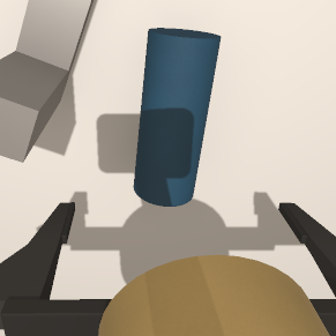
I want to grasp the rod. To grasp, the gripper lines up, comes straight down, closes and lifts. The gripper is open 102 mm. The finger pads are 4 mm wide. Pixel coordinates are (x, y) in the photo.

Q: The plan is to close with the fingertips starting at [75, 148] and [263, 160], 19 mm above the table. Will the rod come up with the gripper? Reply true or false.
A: true
